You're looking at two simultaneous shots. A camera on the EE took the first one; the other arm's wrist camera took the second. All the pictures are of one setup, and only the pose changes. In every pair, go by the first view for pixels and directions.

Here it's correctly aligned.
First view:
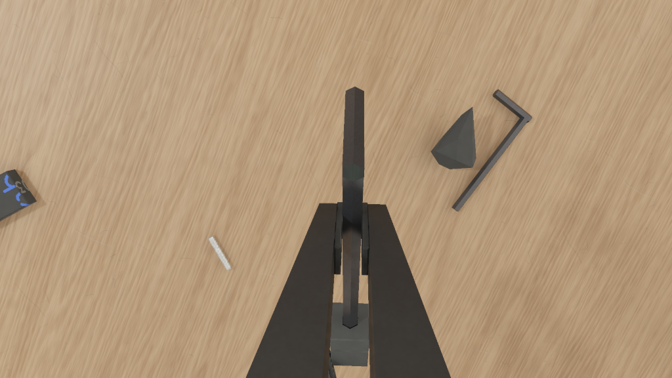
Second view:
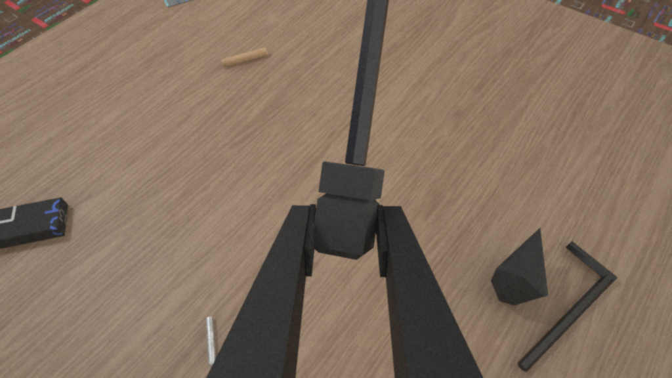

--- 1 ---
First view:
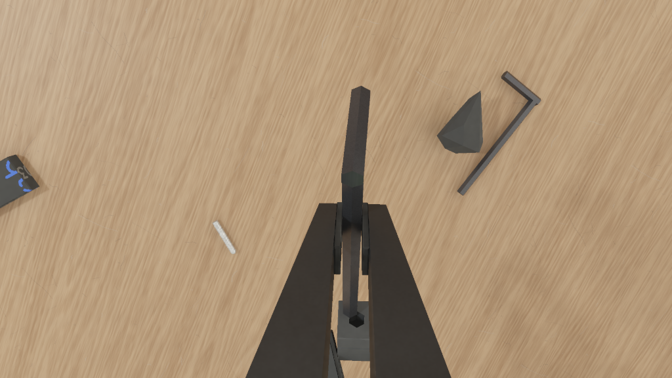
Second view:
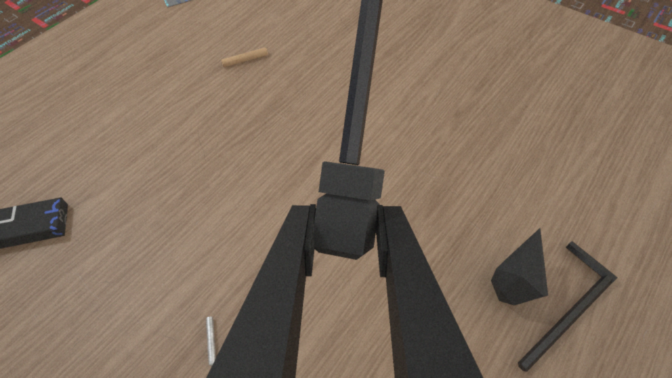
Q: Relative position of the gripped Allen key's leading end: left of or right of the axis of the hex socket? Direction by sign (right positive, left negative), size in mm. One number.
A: -3
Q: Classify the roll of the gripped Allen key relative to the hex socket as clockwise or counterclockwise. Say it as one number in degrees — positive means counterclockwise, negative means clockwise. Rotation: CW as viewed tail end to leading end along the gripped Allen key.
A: -3
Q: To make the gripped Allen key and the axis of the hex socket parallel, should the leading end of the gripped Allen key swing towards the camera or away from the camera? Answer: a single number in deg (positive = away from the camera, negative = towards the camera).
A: 0
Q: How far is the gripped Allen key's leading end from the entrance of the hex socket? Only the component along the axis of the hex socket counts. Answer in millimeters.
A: 0 mm

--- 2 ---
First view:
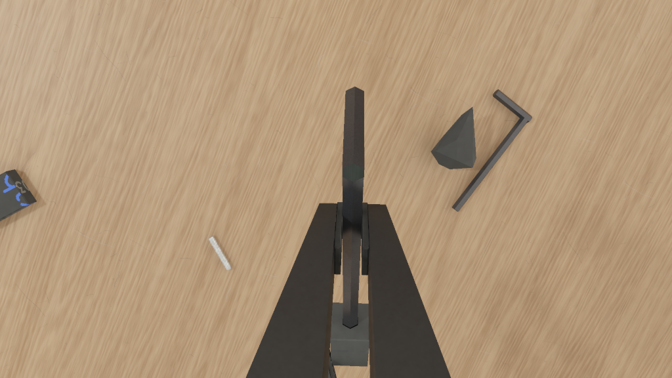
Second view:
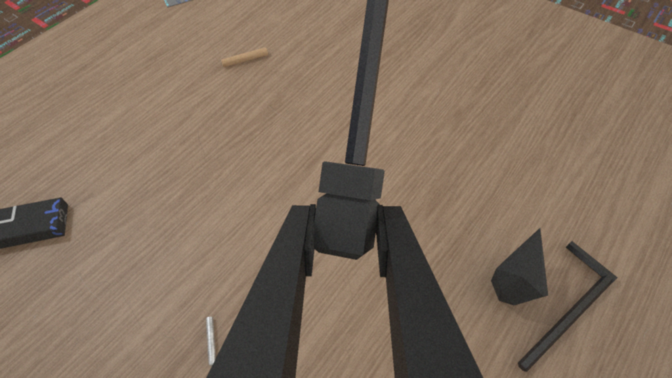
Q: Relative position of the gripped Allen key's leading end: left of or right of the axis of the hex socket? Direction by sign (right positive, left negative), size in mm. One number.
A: 0
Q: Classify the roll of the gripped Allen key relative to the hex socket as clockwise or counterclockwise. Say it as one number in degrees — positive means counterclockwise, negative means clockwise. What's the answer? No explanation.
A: 0
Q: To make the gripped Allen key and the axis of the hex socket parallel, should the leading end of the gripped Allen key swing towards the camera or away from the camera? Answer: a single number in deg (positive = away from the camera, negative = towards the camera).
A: 0
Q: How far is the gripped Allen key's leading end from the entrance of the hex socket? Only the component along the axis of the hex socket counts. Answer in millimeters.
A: 0 mm

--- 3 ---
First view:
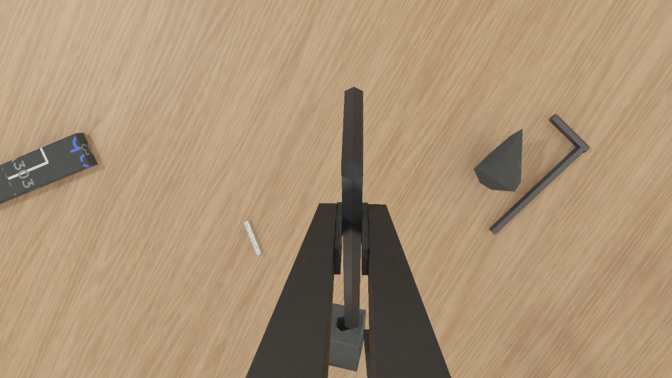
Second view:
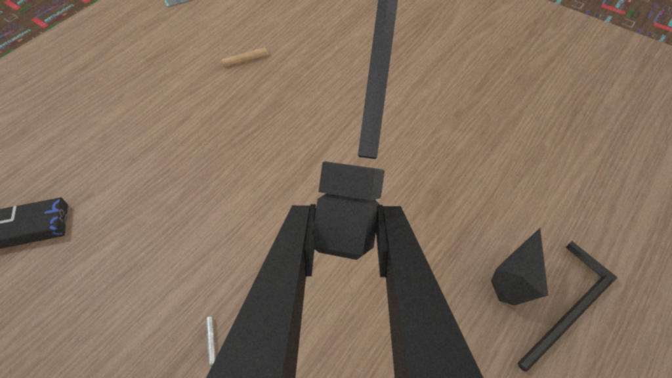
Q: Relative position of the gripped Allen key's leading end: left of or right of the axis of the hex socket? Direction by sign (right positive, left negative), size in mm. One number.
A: 3
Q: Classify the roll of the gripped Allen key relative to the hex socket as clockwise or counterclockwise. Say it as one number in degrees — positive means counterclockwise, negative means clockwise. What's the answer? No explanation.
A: 11
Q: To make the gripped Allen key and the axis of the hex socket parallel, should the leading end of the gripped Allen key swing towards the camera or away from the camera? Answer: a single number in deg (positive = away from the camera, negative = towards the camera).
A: 1
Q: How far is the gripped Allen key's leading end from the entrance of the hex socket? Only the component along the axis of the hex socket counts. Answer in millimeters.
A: 2 mm
